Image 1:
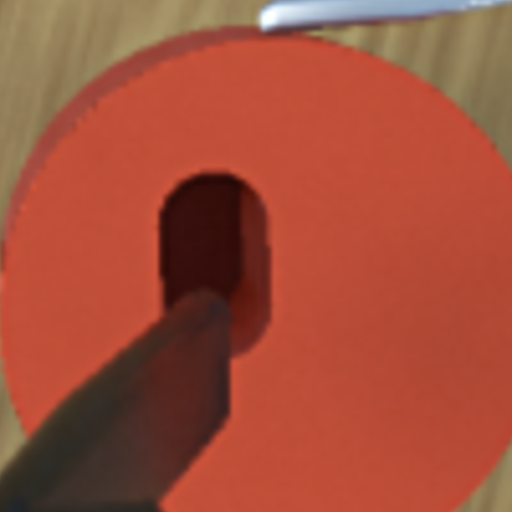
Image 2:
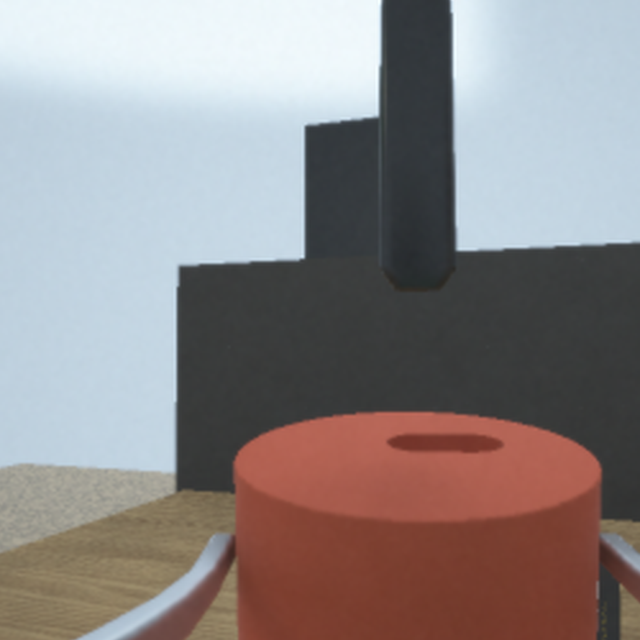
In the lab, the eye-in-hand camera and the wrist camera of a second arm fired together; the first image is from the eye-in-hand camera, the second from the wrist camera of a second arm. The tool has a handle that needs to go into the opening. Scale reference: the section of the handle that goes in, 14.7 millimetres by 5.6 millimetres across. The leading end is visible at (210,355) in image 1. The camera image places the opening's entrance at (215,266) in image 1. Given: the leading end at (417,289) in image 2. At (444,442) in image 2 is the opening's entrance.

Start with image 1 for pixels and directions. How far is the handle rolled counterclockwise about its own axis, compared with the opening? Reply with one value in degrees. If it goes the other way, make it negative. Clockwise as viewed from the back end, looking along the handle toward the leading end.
-3
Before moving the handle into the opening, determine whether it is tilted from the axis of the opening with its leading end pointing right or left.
Right
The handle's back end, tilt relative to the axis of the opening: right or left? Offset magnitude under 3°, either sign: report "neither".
Left
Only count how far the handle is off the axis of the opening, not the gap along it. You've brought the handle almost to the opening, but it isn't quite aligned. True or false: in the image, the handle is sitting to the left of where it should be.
True
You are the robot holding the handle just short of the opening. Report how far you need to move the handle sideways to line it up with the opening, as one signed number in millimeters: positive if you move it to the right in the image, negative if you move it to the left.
+3 mm
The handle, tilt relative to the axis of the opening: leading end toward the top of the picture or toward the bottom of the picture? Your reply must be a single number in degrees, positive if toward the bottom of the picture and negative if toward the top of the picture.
-1
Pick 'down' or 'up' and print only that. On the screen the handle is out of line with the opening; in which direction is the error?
down
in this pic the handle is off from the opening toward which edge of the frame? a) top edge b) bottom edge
b
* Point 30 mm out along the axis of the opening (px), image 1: (240,307)
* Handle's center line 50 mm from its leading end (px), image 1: (102,465)
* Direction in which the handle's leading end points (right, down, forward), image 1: [0.24, -0.10, 0.97]
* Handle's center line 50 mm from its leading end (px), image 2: (416,45)
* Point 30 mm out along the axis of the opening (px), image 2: (446,282)
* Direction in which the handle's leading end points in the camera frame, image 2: [-0.01, 0.98, -0.18]
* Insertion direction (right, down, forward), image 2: [0.00, 1.00, 0.08]
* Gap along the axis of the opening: 29 mm
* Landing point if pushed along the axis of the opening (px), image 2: (417,438)
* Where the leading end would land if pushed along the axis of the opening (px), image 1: (190,312)
